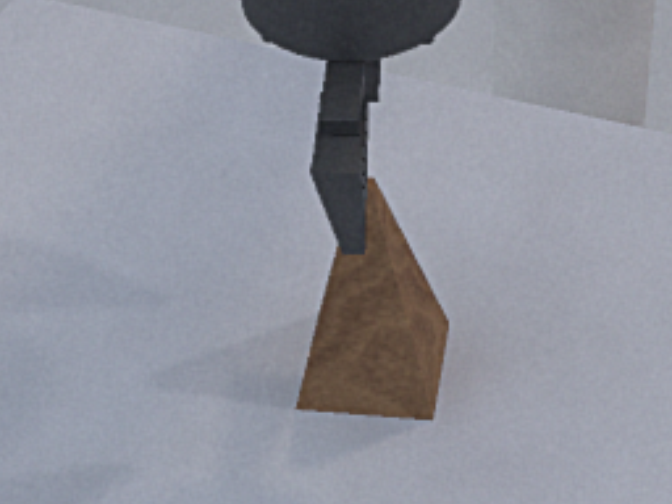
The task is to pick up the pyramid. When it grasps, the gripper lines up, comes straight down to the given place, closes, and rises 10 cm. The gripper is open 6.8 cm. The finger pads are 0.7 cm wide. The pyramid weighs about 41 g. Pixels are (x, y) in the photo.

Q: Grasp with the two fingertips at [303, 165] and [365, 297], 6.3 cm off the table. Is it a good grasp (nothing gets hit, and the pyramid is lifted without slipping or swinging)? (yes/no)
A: no
